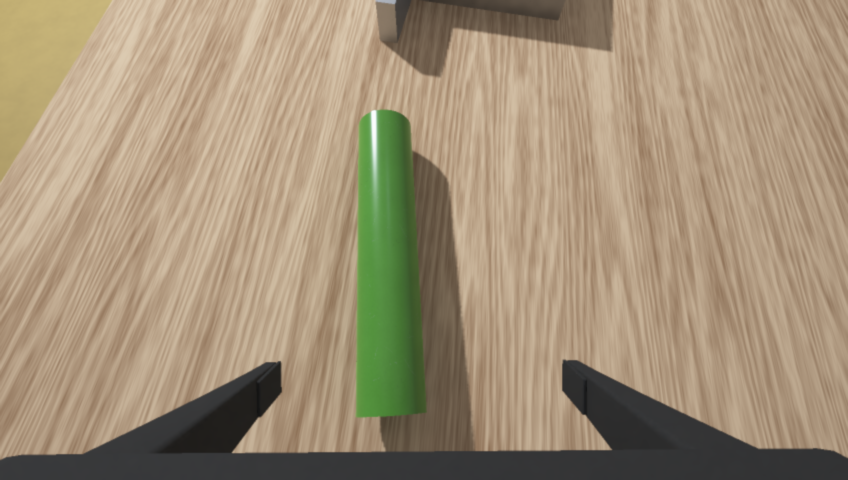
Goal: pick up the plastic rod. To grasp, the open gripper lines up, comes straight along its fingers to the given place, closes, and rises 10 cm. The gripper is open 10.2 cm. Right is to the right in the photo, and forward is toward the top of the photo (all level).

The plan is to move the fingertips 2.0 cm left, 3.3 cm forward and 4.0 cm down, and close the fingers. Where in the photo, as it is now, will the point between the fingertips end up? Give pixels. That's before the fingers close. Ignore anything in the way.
(382, 308)

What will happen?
It slips out as the fingers close.

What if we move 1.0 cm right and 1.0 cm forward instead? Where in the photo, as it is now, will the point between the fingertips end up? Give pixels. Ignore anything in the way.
(448, 346)
